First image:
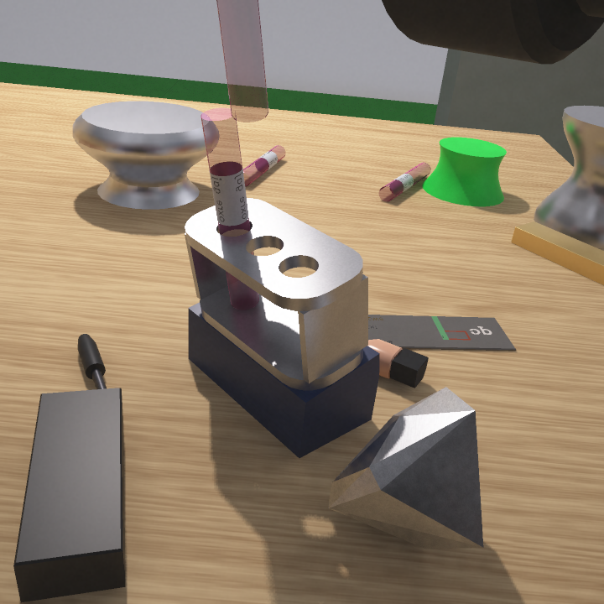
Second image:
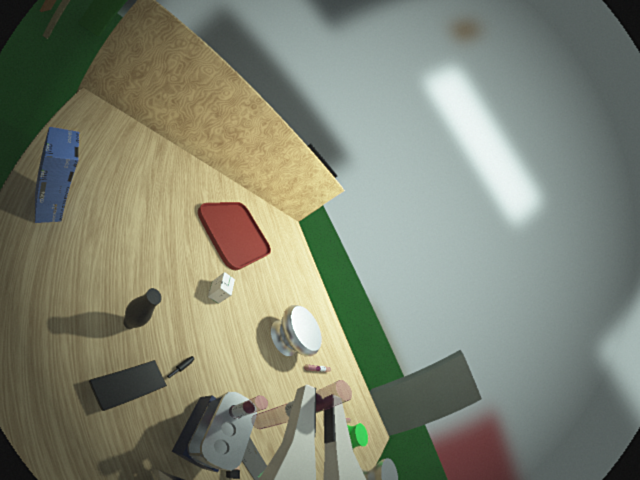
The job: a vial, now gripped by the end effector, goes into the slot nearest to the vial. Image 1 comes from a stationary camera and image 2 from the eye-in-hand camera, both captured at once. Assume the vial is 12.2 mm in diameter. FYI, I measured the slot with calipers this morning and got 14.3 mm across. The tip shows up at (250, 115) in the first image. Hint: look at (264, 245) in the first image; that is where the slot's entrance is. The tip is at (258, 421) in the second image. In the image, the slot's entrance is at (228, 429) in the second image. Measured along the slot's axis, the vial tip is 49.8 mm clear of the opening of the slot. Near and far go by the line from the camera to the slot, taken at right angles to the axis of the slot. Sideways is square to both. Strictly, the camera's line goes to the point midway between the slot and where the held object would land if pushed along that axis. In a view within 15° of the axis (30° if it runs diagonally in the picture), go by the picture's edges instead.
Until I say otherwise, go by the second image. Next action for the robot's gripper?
It's lined up and straight, so slide it straight in.

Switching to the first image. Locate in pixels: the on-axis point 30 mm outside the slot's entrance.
(256, 171)

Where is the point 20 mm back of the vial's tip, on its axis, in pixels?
(243, 52)

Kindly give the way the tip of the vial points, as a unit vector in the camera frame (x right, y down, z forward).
[0.06, 0.79, 0.60]

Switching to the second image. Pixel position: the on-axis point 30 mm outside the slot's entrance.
(245, 425)

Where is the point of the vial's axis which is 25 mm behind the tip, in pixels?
(277, 416)

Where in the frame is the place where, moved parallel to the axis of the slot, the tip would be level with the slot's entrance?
(228, 429)

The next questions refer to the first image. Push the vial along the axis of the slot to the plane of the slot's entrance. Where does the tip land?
(265, 245)
